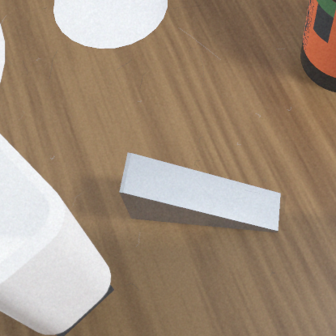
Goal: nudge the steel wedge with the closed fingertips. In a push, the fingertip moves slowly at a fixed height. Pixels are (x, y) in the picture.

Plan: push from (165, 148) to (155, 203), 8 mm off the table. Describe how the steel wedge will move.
It slides, and turns counterclockwise by about 35° (seen from above).
